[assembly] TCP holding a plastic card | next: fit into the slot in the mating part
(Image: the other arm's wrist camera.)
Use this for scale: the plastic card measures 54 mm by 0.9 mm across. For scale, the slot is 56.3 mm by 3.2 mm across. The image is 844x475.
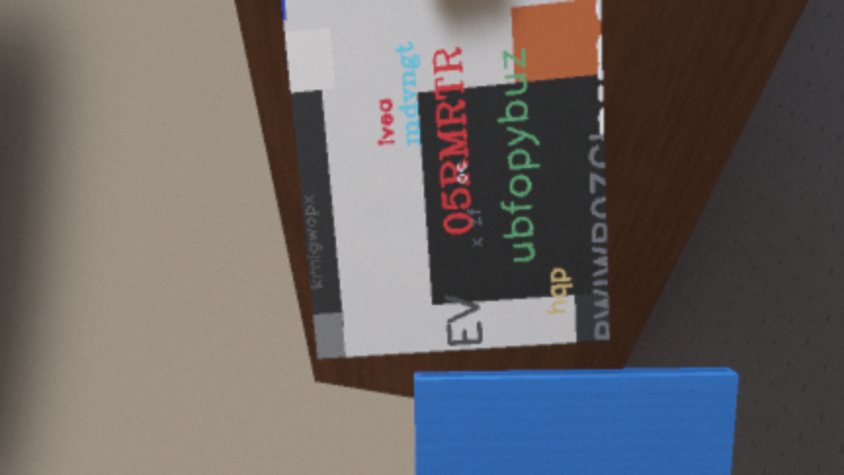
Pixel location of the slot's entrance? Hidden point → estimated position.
(573, 372)
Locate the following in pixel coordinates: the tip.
(460, 350)
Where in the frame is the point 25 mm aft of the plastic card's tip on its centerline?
(451, 210)
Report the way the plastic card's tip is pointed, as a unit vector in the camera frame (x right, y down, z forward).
[0.08, 0.96, 0.25]
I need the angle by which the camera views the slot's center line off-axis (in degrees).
80
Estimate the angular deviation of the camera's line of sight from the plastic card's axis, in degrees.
83
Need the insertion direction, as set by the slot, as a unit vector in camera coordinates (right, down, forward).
[0.02, 0.96, 0.29]
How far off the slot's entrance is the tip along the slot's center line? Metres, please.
0.0044 m
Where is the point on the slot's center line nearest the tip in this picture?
(574, 348)
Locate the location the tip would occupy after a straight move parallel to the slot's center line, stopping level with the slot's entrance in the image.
(460, 373)
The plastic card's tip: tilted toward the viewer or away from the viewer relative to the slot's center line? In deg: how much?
2 degrees toward
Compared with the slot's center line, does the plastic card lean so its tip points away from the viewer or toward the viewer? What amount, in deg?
2 degrees toward
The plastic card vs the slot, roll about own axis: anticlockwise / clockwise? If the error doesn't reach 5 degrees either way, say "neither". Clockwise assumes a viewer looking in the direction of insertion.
clockwise
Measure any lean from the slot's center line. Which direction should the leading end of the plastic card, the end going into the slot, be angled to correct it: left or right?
left
